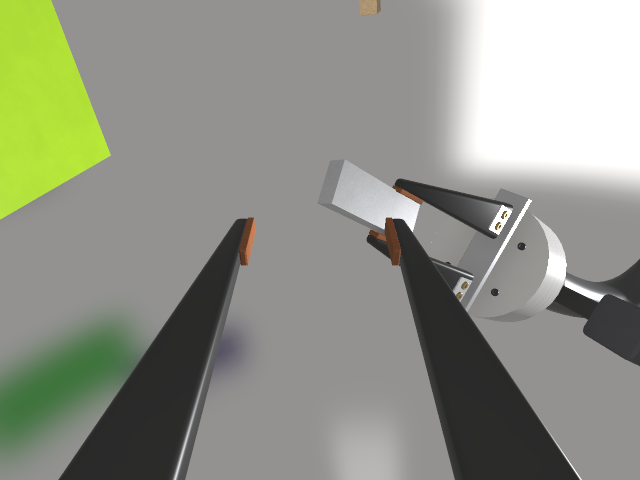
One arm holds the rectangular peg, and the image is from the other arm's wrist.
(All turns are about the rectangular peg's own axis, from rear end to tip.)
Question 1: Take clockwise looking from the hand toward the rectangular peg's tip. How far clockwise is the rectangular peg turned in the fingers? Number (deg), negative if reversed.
18
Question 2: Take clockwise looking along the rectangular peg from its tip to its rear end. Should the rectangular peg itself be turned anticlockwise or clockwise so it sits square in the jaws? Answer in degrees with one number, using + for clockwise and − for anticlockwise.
18
